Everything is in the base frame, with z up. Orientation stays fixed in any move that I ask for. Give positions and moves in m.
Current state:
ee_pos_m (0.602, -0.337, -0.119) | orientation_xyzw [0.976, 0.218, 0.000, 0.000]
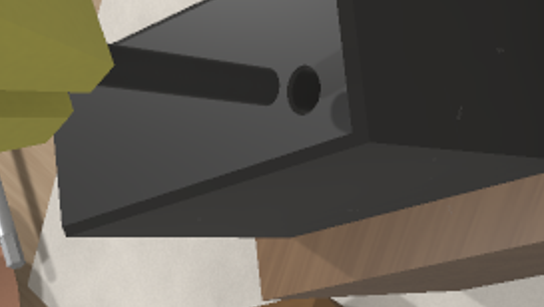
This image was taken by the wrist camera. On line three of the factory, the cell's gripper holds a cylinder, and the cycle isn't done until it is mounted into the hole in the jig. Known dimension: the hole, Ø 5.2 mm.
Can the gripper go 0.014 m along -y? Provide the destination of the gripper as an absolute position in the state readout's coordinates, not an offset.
(0.602, -0.351, -0.119)

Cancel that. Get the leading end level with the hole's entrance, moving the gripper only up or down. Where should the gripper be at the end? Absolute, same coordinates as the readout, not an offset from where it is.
(0.602, -0.337, -0.124)

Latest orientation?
[0.976, 0.218, 0.000, 0.000]
